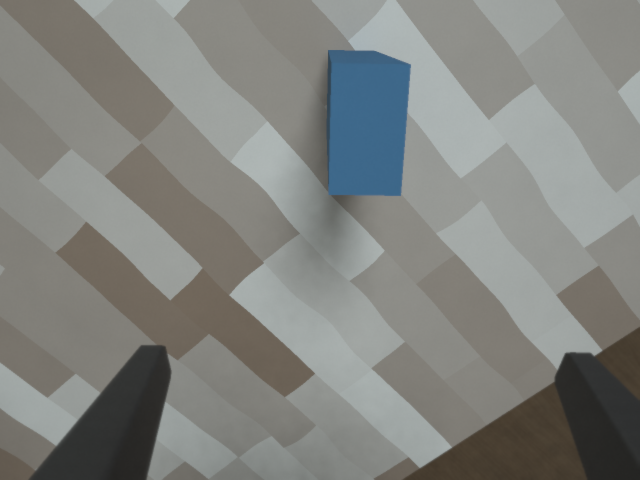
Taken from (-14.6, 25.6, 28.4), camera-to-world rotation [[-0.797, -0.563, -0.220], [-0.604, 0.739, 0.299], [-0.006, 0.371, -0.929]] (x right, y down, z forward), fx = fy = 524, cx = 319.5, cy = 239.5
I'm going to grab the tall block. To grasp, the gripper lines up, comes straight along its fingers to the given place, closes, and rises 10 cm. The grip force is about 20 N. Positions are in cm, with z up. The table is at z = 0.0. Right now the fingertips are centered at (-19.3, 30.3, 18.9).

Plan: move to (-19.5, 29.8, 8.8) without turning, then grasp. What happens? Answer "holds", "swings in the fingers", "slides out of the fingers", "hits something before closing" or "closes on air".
closes on air

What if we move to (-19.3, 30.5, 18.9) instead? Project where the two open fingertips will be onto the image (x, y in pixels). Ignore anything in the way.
(162, 365) and (551, 371)

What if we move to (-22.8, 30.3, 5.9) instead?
(312, 233) and (494, 236)
